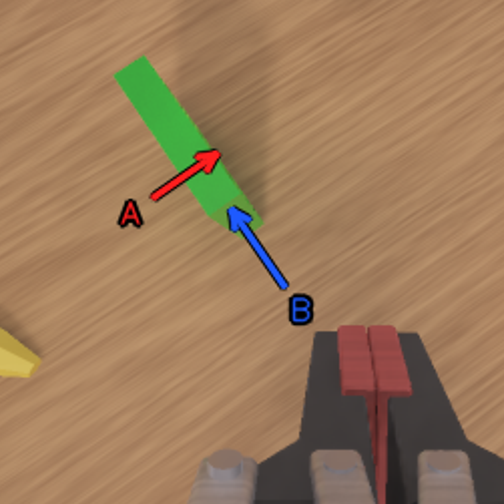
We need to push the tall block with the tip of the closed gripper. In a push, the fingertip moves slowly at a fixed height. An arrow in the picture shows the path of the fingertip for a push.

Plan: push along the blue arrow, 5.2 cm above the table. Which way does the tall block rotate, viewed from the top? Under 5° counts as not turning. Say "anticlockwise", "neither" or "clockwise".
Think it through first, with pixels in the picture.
The push goes from (284, 286) to (232, 210).
In the picture, it goes mostly up.
The center of mass is at (201, 161).
The push's line passes through the center of mass.
Pushing up, through the center of mass, slides it with almost no turn.
Answer: neither
